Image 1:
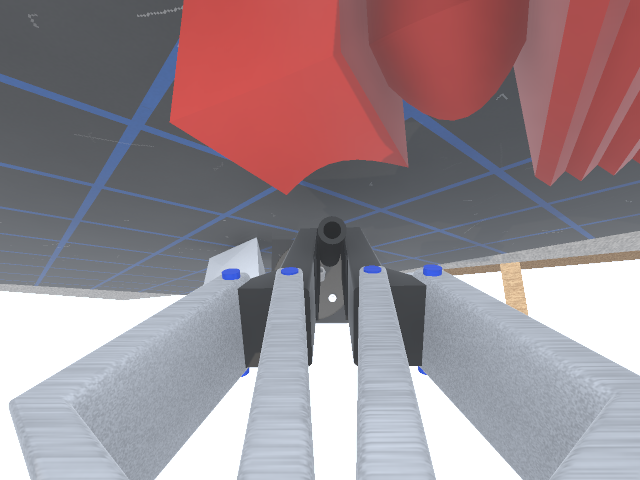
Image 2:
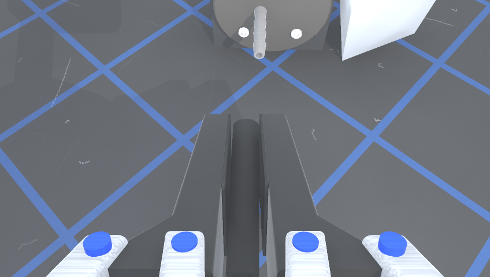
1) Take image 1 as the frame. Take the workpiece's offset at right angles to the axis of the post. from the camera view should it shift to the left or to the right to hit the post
to the left
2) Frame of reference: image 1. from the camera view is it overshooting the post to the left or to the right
to the right
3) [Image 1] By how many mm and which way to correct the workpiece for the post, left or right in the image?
3.8 mm left
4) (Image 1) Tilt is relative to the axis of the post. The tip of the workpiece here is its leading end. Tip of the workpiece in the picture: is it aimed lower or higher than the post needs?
higher
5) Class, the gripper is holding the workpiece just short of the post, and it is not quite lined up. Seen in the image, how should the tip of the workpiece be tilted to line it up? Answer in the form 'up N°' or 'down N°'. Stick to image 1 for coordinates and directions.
down 3°
